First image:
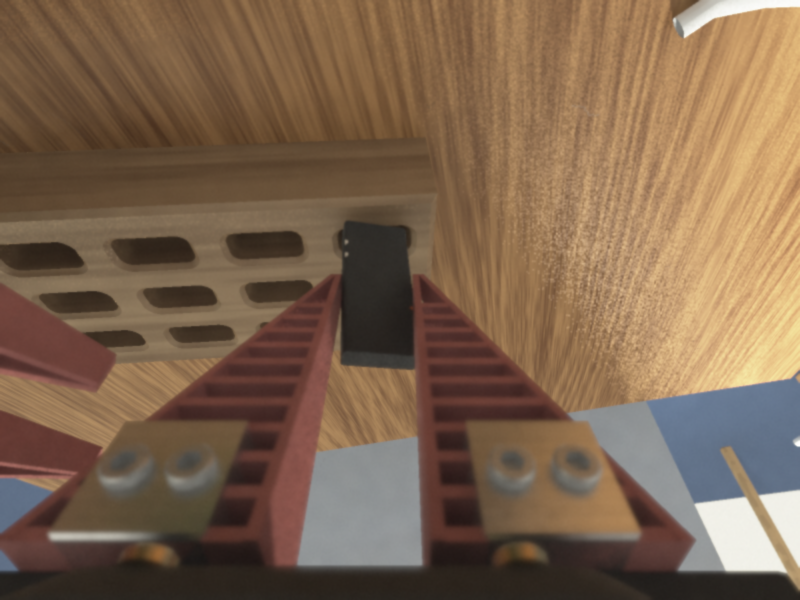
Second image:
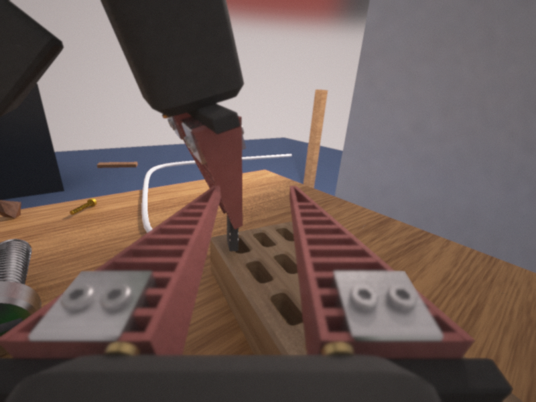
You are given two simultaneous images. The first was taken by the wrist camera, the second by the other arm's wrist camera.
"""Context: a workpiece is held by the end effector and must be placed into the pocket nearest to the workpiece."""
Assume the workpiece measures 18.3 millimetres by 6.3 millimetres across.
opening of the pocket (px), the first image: (375, 243)
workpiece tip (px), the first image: (373, 232)
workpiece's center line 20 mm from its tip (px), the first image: (376, 281)
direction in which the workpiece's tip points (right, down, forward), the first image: [-0.07, -0.76, 0.64]
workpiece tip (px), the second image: (232, 244)
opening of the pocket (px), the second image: (238, 243)
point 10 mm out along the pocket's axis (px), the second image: (239, 231)
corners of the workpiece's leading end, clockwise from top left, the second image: (226, 238), (234, 237), (238, 251), (229, 251)
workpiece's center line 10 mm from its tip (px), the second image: (232, 232)
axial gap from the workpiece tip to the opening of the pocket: 0.7 mm
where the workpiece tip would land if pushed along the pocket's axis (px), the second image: (232, 245)
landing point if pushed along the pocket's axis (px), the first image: (373, 230)
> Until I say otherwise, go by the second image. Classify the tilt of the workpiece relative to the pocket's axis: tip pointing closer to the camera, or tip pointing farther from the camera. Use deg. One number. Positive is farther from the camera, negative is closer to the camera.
0
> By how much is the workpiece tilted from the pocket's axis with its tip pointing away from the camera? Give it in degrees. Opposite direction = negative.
0
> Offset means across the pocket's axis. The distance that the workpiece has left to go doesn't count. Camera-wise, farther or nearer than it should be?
Nearer
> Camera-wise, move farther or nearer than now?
Farther
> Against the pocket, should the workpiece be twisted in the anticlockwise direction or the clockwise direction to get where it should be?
anticlockwise
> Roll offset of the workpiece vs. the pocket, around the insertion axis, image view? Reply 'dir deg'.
cw 14
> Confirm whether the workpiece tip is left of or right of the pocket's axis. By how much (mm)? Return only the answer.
4.8 mm left
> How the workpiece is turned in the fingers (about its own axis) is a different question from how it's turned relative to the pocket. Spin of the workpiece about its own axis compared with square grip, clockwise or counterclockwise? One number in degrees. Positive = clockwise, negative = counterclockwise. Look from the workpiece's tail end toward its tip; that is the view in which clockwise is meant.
14
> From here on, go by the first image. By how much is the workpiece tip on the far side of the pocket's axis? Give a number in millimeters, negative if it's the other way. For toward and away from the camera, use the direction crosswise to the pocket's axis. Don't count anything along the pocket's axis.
-5.3
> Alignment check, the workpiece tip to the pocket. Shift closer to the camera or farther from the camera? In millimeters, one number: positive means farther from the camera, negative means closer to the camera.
5.3
